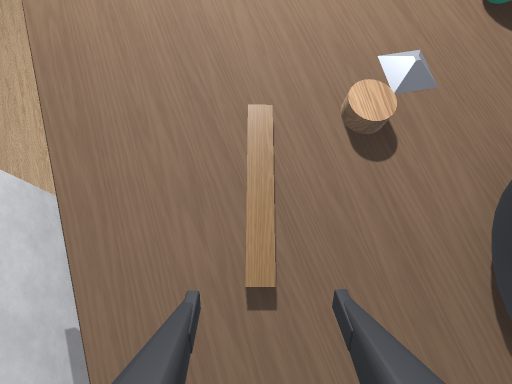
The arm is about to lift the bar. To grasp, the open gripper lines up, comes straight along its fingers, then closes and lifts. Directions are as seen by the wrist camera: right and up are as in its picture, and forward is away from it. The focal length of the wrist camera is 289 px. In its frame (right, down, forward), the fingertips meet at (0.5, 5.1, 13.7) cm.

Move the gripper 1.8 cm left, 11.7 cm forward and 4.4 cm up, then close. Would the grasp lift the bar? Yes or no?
Yes

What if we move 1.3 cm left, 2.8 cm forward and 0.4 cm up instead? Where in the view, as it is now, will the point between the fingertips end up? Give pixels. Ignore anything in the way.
(241, 273)

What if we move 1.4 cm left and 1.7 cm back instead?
(233, 314)

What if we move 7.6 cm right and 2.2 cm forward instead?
(404, 284)

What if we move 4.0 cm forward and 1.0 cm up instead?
(264, 258)
